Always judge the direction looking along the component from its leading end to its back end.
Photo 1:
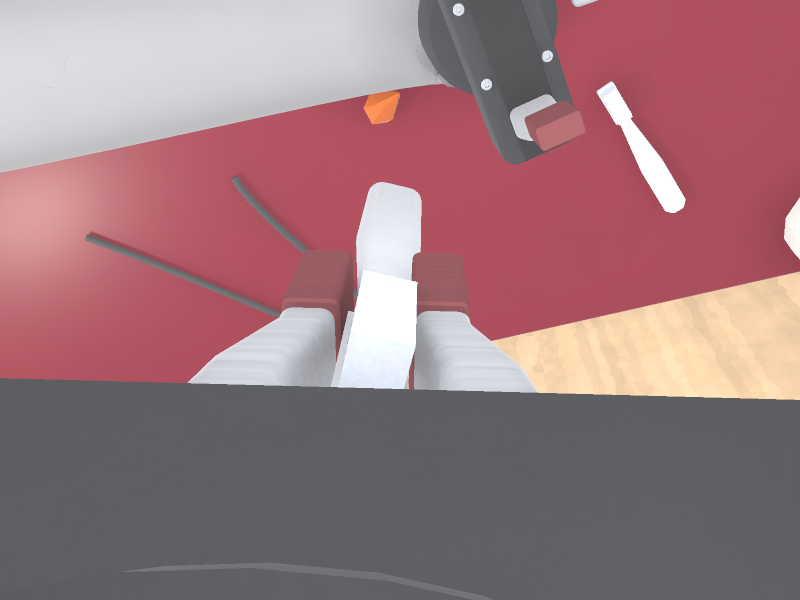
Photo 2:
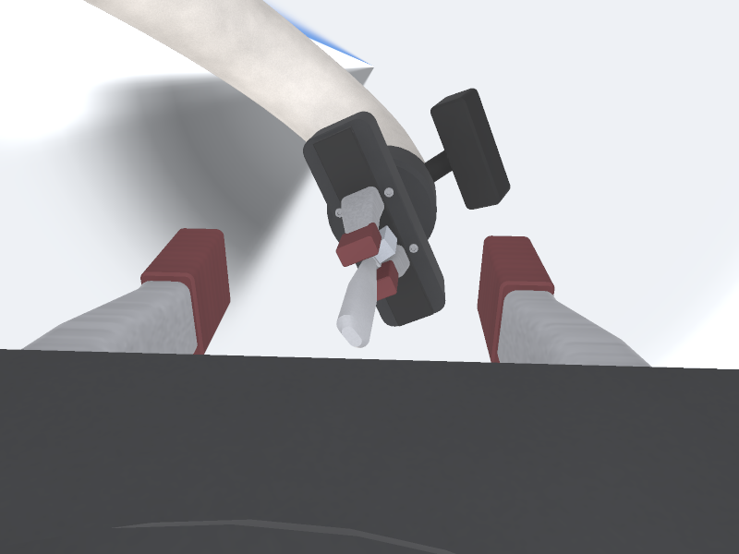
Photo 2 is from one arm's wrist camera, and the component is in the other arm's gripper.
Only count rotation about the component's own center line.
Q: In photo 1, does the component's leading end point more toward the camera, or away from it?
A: Away
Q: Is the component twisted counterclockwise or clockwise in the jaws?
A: Counterclockwise
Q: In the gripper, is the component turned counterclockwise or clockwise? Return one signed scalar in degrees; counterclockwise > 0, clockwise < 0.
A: 12
